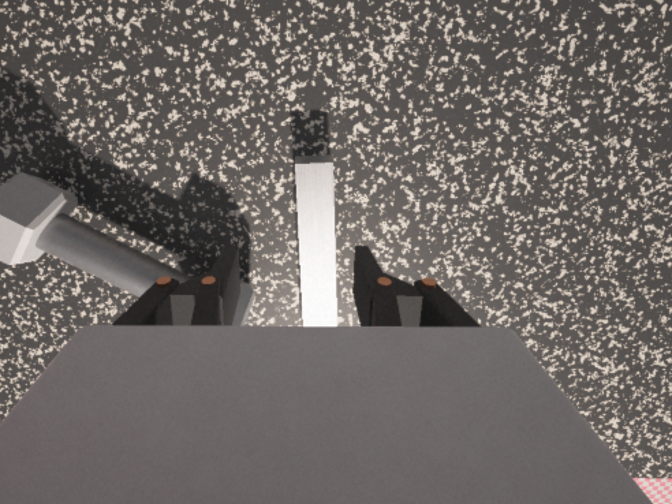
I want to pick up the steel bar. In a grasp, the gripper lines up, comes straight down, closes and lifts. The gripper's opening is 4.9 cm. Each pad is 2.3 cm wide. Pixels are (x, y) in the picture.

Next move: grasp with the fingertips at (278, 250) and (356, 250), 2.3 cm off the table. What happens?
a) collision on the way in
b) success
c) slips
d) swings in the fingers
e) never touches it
e
